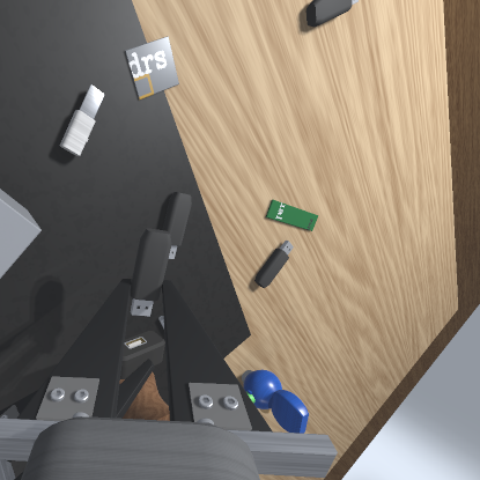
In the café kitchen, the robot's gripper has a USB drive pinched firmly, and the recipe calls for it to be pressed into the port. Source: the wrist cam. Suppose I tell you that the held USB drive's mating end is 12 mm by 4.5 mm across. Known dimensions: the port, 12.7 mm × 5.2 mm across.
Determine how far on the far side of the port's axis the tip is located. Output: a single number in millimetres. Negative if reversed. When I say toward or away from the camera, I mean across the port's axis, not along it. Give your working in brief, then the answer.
Tip at (140, 314), port at (135, 342)
Gap along the axis ≈ 18.5 mm
Pushed straight in, it lands at (137, 338)
Its miss has a component of 4.3 px away from the camera
Scale that way ≈ 0.98 px/mm
Offset = 4.3 / 0.98 = 4.4 mm
So: 4.4
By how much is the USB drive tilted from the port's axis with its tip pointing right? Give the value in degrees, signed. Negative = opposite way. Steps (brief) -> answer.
Tip at (140, 314)
50 mm back along its center line: (156, 236)
If it were straight, that would be at (149, 237)
The difference has a component of 7.8 px right
At about 1.79 px/mm, that's 7.8 / 1.79 = 4.4 mm
Its back end leans asin(4.4 / 50) = 5° that way, so its tip points left
So: -5
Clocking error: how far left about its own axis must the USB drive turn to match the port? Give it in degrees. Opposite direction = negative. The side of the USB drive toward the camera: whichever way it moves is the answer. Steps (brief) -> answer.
Across its tip, its midline runs from (130, 313) to (149, 314)
Matched to the port, that would run from (132, 315) to (147, 312)
So it's rolled about 26° left
So: -26
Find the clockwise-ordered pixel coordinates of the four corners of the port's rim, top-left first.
(125, 343), (141, 337), (146, 341), (129, 348)
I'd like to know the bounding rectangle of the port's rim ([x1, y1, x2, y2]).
[125, 337, 146, 348]
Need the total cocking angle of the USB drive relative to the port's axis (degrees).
7 degrees
